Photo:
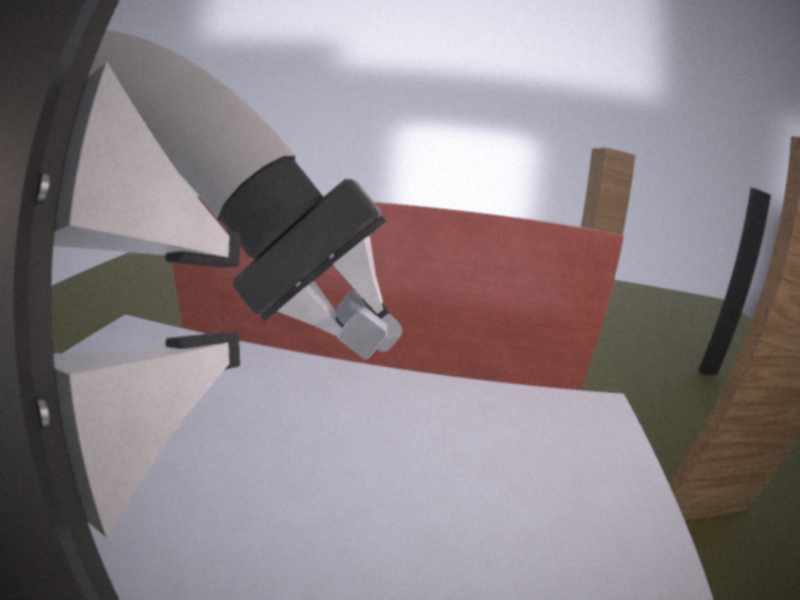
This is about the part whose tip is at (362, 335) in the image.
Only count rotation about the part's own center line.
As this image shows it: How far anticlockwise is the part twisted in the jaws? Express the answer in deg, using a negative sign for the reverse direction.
14
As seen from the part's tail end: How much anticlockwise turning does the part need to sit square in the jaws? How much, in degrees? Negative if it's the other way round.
14
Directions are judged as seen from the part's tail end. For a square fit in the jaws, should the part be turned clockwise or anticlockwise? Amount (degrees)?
14° anticlockwise
